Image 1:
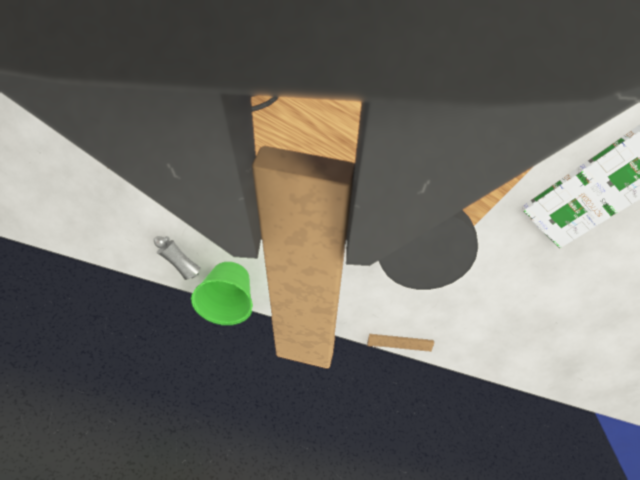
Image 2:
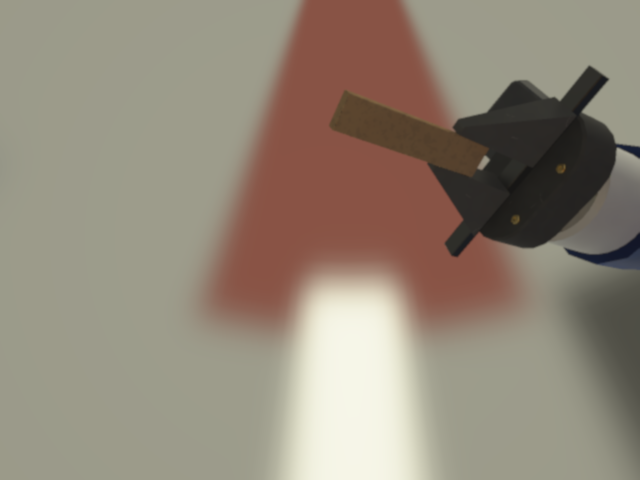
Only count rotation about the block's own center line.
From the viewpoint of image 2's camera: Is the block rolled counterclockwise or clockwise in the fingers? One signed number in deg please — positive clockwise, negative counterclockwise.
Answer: -10

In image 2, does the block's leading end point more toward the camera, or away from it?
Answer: Toward

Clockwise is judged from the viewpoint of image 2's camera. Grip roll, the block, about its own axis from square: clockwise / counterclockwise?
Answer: Counterclockwise

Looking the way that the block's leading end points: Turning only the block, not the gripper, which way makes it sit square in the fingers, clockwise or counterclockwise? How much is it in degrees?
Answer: 10° counterclockwise

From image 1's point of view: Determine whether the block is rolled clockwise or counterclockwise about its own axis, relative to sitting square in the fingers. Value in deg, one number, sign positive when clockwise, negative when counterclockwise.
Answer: 10
